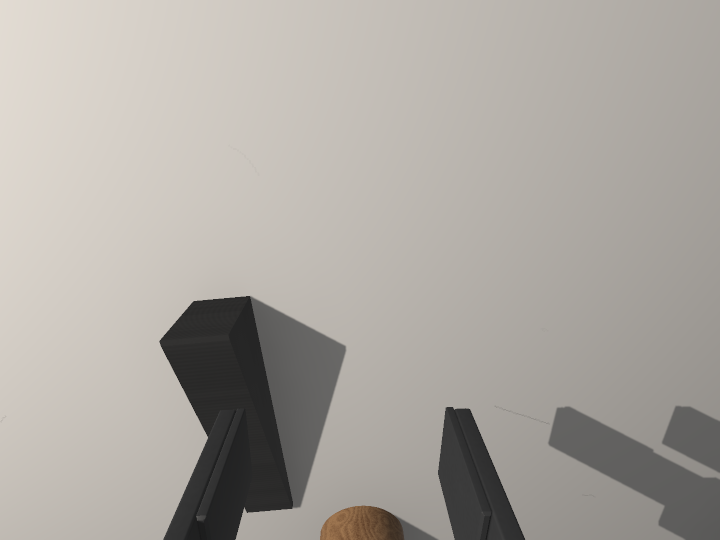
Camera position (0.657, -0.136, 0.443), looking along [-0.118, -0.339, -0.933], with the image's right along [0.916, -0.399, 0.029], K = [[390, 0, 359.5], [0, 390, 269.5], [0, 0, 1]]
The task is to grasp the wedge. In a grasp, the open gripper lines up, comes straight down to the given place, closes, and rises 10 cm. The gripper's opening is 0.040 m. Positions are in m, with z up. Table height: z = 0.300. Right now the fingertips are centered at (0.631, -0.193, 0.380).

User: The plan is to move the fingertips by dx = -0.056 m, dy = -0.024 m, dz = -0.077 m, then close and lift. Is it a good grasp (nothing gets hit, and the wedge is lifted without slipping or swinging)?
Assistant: Yes.

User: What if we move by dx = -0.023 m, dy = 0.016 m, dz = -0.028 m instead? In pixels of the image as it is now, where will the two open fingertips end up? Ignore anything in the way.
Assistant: (168, 348) and (318, 348)

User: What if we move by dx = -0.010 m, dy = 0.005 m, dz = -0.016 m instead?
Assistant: (219, 390) and (382, 389)
